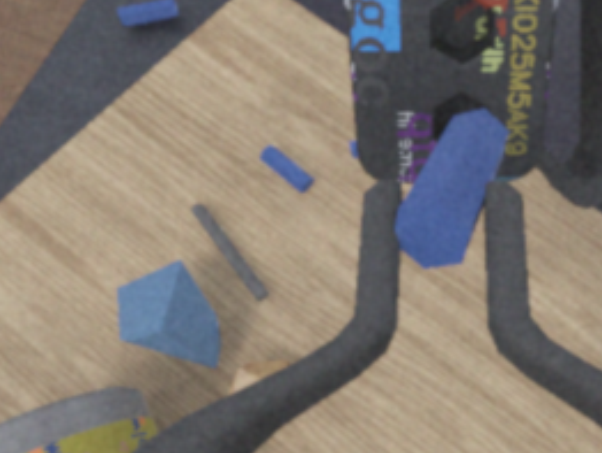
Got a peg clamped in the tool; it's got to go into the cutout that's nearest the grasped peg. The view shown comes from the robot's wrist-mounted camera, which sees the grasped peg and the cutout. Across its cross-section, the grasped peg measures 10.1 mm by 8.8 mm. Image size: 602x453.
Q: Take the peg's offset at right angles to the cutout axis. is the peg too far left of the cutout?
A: no
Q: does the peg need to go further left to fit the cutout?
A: yes
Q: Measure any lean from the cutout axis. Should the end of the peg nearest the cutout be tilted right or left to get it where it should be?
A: left
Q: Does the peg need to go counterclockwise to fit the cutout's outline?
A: Yes
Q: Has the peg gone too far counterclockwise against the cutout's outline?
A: No
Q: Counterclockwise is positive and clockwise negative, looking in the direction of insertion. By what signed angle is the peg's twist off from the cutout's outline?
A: -10°
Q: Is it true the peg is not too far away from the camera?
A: Yes
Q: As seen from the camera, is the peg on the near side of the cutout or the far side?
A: near
